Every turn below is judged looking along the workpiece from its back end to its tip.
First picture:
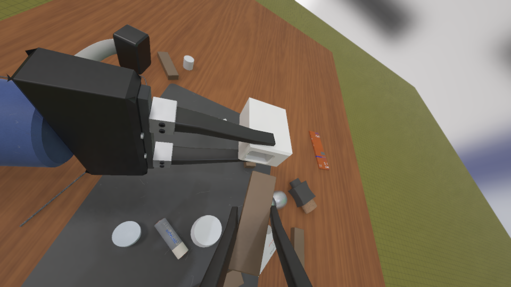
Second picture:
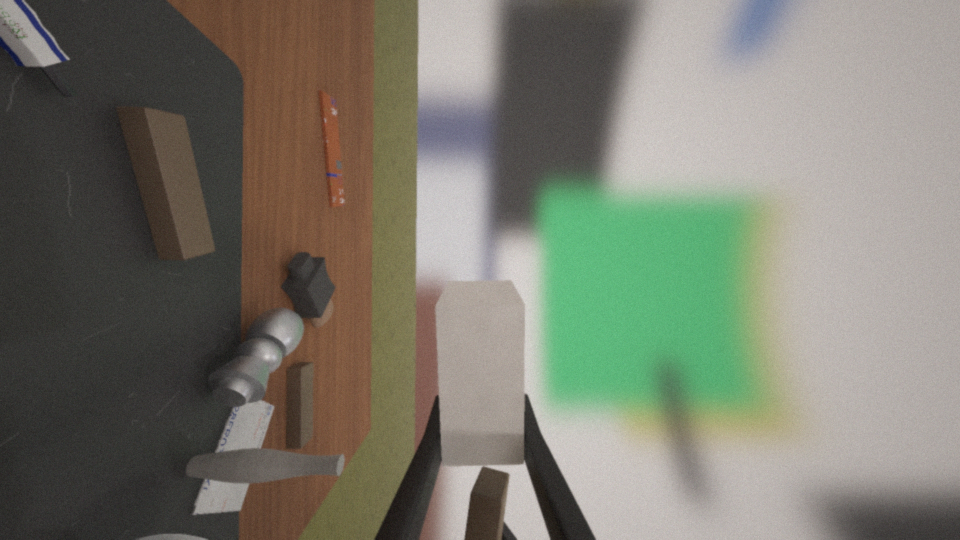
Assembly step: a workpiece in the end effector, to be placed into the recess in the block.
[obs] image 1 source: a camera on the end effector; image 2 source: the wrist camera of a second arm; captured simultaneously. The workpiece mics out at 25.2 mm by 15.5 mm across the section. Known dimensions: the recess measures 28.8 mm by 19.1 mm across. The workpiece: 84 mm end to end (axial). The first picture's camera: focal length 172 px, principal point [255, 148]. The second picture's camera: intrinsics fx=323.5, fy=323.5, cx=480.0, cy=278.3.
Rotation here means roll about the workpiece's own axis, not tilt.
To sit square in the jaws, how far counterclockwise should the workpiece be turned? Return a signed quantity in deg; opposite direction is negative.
10

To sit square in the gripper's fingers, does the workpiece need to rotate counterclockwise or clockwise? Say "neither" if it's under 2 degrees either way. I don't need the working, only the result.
Counterclockwise
